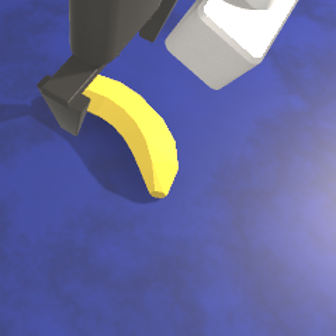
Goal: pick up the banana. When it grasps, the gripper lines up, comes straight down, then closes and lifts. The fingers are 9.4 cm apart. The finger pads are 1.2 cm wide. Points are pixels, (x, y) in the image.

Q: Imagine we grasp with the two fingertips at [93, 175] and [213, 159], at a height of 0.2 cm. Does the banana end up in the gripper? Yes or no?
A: Yes
